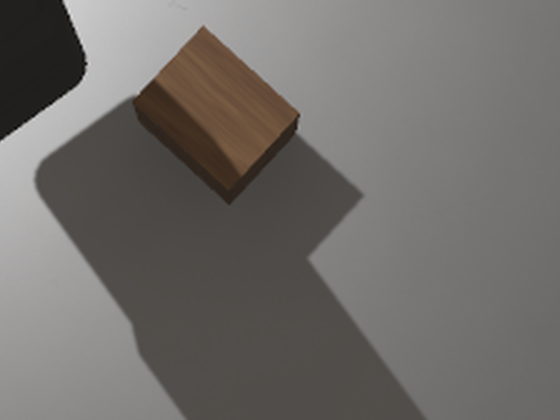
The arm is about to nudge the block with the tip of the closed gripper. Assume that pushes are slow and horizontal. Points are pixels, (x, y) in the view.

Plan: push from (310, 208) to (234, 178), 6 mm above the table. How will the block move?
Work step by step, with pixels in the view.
In the view, it goes mostly left.
The center of mass is at (216, 117). Projected to the push's height, it's at (217, 124).
The push's line passes below the center of mass.
Pushing left, below the center of mass, turns it clockwise.
Answer: It slides, and turns clockwise by about 20° (seen from above).
